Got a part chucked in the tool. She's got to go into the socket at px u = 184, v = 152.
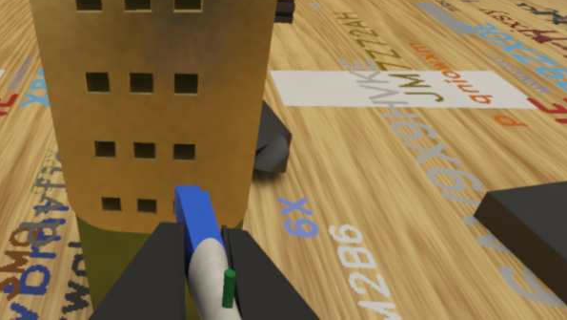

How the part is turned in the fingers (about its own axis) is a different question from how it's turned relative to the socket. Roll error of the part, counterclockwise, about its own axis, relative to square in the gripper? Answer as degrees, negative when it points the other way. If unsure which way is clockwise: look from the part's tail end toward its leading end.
1
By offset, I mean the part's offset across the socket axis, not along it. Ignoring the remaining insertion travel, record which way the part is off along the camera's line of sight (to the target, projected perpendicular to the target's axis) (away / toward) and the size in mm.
Toward, 9 mm
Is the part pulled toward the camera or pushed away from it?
pulled
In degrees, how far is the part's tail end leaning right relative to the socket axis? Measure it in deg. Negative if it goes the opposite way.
8
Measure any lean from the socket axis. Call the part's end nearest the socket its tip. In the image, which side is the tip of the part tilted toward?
Left
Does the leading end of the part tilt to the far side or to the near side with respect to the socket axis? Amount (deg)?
Far side, 20°
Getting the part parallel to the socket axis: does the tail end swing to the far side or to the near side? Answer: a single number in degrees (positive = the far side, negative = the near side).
20
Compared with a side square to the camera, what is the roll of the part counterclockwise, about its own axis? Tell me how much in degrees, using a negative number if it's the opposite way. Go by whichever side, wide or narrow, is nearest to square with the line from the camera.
-17
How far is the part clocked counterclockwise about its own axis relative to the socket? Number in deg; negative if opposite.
-3
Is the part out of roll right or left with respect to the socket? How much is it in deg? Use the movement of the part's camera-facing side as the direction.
Right, 3°
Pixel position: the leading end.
[186, 196]
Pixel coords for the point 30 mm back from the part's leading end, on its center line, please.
[219, 317]
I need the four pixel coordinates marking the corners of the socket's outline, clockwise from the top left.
[173, 144], [195, 145], [194, 161], [173, 160]
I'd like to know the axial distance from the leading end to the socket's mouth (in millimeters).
22 mm
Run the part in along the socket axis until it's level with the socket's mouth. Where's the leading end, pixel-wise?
[185, 126]
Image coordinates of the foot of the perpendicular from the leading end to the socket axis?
[185, 225]
